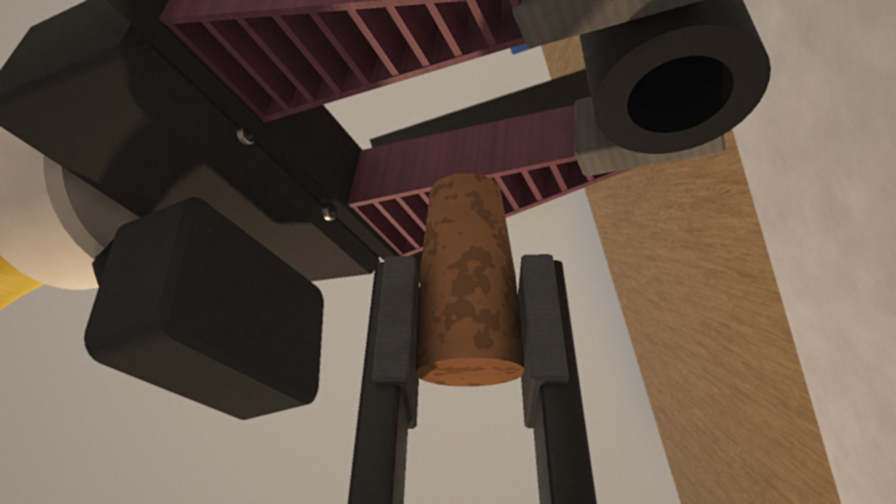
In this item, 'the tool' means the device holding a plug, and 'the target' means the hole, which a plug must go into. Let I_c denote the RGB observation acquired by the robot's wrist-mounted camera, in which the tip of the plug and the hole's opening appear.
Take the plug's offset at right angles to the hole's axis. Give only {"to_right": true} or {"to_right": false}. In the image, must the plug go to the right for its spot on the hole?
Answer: {"to_right": true}
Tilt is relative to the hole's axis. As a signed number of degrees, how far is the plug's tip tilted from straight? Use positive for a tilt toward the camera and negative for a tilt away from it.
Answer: +7°
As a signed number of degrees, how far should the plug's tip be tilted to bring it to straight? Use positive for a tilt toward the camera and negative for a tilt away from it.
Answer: -7°
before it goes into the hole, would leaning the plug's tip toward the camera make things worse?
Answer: yes
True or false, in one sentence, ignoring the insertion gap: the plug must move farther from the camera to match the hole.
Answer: False, it must not move farther from the camera.
